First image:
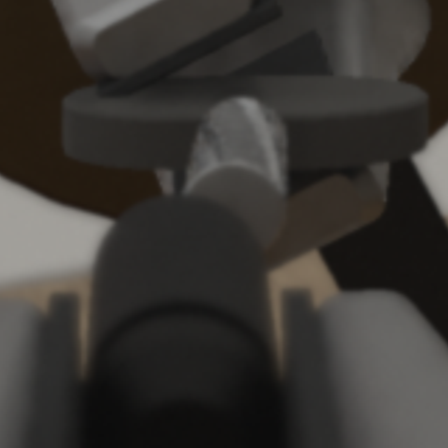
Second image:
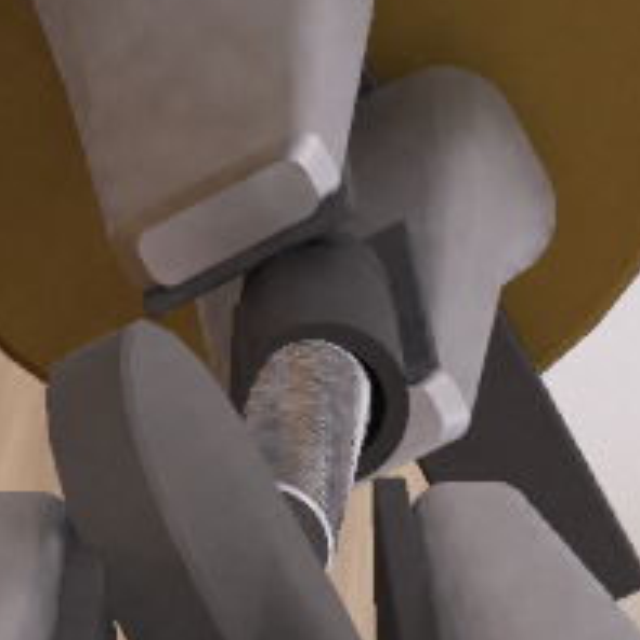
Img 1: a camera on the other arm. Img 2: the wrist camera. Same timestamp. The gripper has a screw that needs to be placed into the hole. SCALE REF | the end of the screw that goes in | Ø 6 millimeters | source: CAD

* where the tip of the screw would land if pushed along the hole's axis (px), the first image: (237, 260)
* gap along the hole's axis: 8 mm

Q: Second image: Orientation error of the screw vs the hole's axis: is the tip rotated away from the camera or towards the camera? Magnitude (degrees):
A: away, 1 degree

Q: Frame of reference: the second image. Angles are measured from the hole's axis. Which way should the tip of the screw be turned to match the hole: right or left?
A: Left
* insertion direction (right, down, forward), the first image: [-0.05, 0.20, -0.98]
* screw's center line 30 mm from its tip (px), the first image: (244, 122)
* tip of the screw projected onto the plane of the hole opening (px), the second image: (310, 348)
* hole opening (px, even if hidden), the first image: (179, 278)

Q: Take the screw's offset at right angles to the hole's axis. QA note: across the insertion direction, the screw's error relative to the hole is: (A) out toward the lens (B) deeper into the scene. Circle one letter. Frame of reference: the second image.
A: A

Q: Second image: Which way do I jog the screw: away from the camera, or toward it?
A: away
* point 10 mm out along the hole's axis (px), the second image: (326, 464)

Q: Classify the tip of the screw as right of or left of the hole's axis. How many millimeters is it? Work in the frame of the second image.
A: 0 mm
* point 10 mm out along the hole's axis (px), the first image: (178, 221)
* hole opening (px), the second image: (323, 405)
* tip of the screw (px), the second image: (313, 394)
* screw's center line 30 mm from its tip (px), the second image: (245, 608)
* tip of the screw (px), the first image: (232, 212)

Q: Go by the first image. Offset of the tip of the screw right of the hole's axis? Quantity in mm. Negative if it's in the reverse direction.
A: 3

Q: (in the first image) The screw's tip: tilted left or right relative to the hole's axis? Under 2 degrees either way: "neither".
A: left

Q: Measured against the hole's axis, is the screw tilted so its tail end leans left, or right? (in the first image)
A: right
